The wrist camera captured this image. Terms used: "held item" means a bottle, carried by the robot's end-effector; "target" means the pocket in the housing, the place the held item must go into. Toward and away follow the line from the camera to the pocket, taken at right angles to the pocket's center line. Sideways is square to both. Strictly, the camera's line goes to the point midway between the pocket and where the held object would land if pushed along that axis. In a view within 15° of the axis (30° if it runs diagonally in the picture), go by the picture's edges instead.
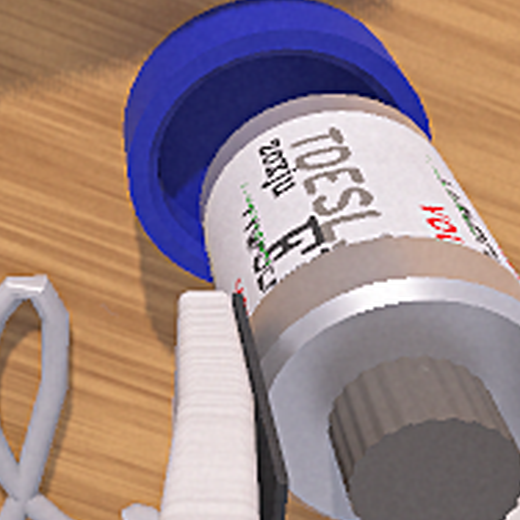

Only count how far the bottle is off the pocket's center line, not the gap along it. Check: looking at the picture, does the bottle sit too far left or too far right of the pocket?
Too far right
